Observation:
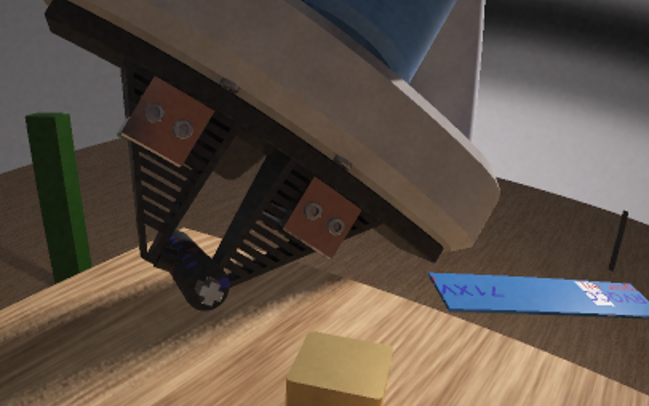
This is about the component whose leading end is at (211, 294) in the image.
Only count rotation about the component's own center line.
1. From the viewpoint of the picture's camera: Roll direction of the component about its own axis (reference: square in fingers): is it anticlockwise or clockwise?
anticlockwise
